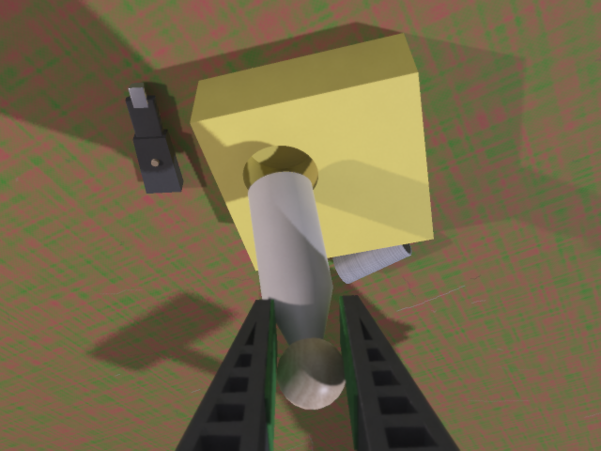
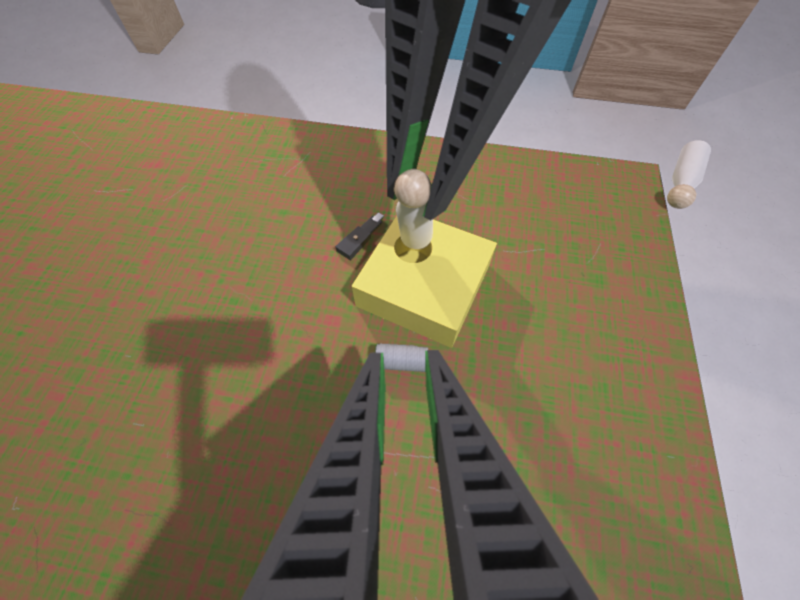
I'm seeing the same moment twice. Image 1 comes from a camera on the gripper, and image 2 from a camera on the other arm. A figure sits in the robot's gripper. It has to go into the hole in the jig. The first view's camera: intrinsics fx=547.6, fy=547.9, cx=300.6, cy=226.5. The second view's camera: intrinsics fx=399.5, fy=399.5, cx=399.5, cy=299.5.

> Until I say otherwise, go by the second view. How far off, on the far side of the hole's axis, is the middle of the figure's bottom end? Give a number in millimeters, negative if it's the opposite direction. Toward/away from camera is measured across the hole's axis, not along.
3

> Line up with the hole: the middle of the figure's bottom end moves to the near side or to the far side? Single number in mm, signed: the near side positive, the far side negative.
3

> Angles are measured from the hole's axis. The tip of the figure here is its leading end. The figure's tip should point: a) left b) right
a

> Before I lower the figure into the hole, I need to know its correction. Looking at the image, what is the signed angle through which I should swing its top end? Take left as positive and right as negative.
-3°

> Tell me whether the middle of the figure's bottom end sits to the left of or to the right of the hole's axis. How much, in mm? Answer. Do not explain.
right, 2 mm

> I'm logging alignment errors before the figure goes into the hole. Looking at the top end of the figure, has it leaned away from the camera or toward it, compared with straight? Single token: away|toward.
toward

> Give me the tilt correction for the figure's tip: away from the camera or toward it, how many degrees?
Toward the camera, 18°
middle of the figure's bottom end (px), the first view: (280,190)
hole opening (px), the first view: (280,176)
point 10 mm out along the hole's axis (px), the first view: (280,194)
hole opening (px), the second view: (413,247)
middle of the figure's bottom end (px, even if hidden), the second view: (416,233)
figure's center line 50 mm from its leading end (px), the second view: (414,201)
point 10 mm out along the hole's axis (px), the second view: (413,238)
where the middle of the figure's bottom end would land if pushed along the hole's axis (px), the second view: (415,244)
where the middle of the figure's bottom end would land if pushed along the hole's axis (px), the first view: (279,169)

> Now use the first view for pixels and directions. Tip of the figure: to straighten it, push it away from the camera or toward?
Away
